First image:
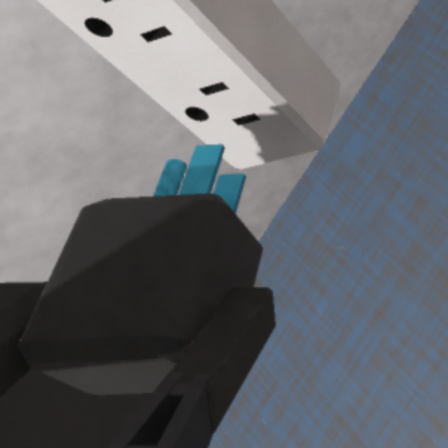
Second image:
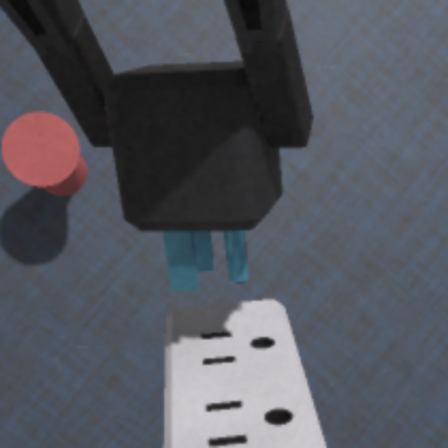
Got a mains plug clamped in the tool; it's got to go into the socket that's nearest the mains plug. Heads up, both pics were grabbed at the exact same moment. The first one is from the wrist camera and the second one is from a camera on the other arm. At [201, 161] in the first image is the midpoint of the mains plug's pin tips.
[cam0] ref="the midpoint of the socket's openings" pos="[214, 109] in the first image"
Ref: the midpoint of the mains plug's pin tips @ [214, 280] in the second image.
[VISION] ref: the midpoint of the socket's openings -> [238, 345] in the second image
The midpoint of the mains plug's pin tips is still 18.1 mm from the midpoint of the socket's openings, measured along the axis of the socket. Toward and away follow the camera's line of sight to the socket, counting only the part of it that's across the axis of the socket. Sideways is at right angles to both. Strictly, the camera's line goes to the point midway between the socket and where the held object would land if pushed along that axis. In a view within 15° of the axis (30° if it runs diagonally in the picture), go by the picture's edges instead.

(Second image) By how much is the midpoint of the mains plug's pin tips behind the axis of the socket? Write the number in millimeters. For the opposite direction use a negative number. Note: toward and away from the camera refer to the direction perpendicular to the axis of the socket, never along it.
-0.6
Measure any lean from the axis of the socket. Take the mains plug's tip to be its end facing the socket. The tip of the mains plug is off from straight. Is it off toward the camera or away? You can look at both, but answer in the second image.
toward
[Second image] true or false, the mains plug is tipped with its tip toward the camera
true
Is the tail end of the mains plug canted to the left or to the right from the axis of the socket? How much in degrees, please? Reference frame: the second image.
1 degree left
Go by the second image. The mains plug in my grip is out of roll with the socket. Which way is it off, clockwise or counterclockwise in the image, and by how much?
Clockwise, by 18°.
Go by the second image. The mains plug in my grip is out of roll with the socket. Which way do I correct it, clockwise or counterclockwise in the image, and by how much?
Counterclockwise, by 18°.
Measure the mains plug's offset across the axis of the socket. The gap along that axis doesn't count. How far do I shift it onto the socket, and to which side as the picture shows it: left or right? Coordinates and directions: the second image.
4.4 mm to the right
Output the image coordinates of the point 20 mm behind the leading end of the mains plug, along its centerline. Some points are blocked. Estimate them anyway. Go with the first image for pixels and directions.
[174, 240]
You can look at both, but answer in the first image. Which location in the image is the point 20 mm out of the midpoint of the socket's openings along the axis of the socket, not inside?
[185, 172]
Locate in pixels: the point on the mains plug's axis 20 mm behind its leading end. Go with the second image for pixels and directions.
[205, 196]
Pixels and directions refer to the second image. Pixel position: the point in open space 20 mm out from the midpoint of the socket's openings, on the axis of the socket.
[232, 270]
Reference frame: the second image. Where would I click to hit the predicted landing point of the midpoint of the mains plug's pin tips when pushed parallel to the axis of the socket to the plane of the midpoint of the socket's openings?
[220, 348]
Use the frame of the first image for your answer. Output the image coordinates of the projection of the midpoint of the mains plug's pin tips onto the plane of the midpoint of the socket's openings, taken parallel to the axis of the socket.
[226, 104]
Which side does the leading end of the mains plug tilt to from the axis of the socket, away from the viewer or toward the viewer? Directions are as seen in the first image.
Toward
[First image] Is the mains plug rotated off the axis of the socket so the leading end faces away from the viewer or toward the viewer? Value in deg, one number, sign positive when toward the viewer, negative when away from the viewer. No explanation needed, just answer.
2
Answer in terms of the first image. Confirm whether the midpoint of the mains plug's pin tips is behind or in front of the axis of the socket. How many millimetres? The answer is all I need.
3.8 mm in front
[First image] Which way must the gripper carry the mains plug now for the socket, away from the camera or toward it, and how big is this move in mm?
Away from the camera, 3.8 mm.
